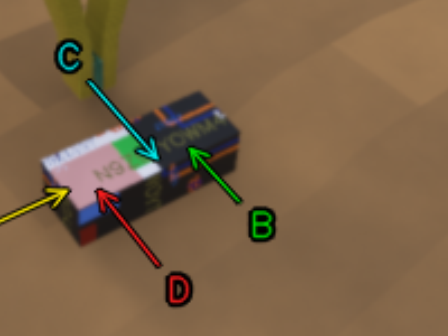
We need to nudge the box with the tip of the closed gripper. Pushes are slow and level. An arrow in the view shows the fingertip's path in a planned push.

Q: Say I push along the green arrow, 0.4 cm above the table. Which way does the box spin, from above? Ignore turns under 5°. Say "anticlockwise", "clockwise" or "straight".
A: anticlockwise
